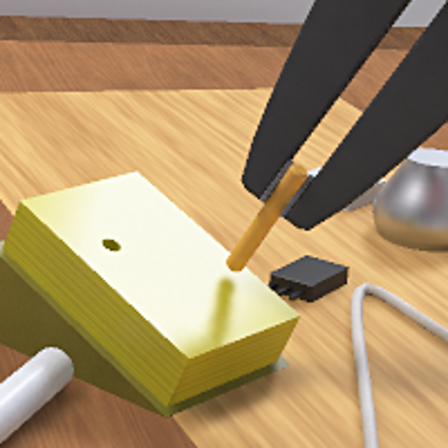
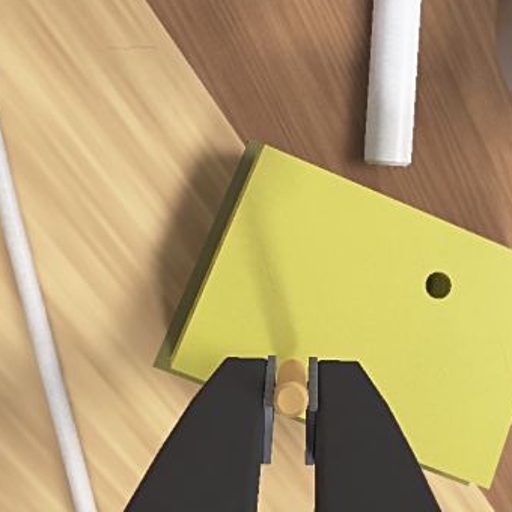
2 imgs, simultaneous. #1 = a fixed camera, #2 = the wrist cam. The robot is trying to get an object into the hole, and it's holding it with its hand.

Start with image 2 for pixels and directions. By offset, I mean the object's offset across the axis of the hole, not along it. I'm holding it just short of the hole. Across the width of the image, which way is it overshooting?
To the left.
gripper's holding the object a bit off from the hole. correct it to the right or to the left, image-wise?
to the right
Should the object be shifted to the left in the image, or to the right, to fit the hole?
It should be shifted to the right.
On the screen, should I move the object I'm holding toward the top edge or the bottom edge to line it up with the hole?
top
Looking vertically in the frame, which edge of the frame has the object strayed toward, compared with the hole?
The bottom edge
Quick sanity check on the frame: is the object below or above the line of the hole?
Below
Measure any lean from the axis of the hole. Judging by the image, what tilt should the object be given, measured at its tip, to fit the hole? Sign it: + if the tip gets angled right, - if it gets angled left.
-8°
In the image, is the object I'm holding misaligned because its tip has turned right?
Yes
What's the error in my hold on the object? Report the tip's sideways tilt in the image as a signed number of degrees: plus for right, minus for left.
8°
